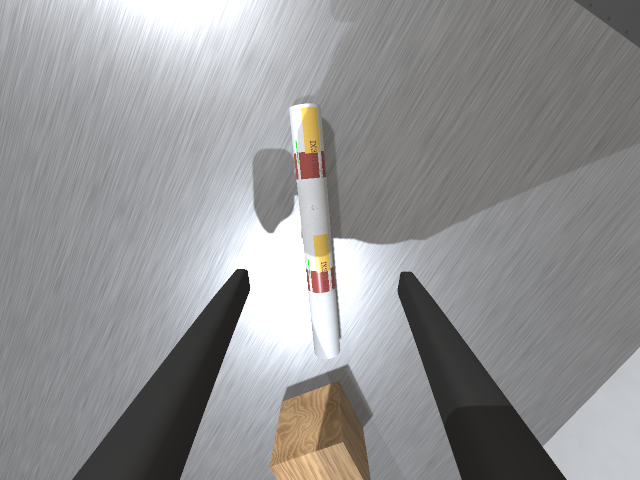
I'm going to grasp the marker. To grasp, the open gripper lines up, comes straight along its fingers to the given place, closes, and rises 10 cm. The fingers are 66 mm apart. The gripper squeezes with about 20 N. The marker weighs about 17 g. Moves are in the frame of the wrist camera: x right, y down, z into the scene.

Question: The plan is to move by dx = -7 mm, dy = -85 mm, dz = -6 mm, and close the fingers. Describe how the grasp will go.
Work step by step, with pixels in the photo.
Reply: Open fingertips: [227, 79] and [385, 80]
Their height above the table: 30 mm
Way in: clear.
Between the pads: nothing. They close 48 mm to the side of it.
Answer: The fingers miss it, and close on air.

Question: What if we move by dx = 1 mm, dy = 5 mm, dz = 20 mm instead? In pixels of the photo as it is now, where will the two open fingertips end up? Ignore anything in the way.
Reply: [262, 283] and [390, 285]

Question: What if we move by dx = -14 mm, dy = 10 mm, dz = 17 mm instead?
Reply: [230, 294] and [361, 296]

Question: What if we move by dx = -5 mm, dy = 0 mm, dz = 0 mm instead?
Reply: [238, 279] and [388, 281]

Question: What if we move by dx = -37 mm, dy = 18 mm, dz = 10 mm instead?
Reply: [177, 313] and [315, 315]

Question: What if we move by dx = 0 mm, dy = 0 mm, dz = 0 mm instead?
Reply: [249, 278] and [398, 281]
